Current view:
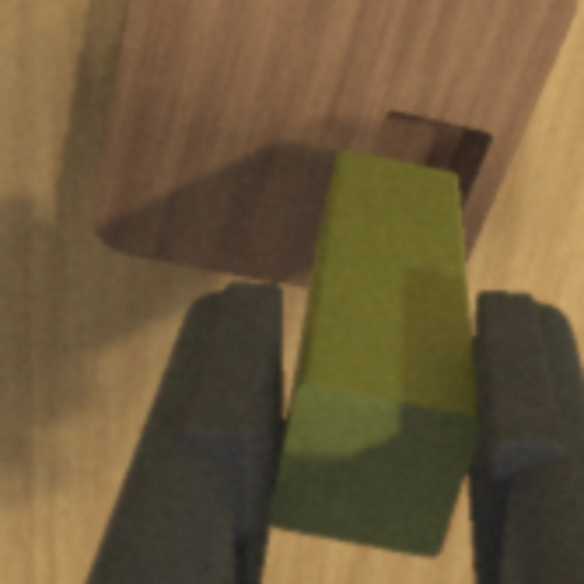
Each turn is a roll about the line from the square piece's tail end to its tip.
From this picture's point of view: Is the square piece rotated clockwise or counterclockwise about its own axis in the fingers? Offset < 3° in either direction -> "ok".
clockwise
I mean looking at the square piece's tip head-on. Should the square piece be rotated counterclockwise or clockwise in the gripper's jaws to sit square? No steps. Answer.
clockwise
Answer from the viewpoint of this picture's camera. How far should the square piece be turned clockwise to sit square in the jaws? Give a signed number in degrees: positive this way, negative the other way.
-11
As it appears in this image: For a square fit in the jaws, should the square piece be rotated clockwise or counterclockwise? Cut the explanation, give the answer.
counterclockwise
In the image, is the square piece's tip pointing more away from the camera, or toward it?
away
